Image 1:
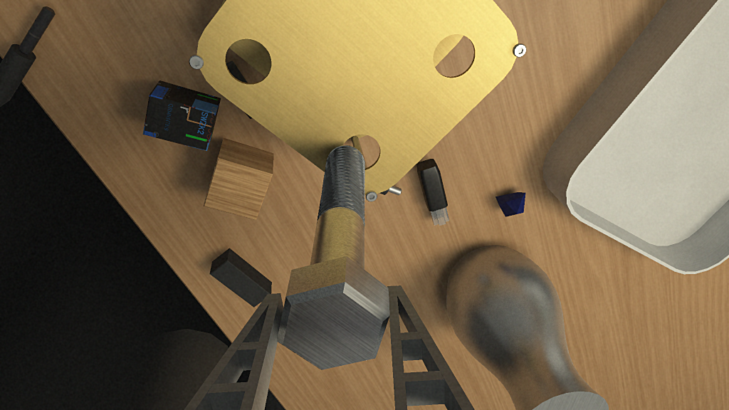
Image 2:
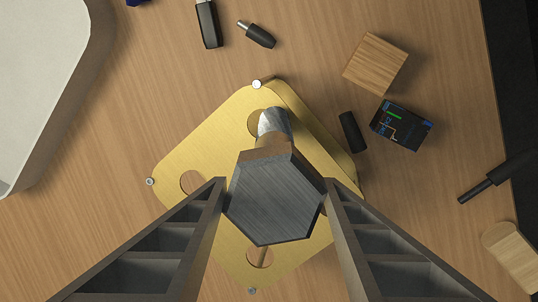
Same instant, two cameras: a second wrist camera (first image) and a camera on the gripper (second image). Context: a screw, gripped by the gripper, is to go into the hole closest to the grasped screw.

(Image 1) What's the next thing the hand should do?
Tilt the screw's rear end 7 degrees to the right and 4 degrees further from the camera, pivoting on its tip. Shift the screw 8.7 mm to the right and 1.8 mm nearer to the camera. Then slide it straight in.
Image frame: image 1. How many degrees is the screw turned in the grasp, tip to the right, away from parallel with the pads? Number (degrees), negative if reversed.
0
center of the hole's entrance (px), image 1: (360, 152)
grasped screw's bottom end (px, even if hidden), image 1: (345, 162)
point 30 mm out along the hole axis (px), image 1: (368, 180)
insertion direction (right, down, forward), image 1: [-0.13, -0.51, 0.85]
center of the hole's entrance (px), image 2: (262, 124)
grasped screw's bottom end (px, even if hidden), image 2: (274, 120)
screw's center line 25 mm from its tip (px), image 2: (274, 130)
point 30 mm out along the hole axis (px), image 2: (254, 133)
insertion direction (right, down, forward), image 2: [0.14, -0.25, 0.96]
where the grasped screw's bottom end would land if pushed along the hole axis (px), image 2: (275, 120)
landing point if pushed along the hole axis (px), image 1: (345, 160)
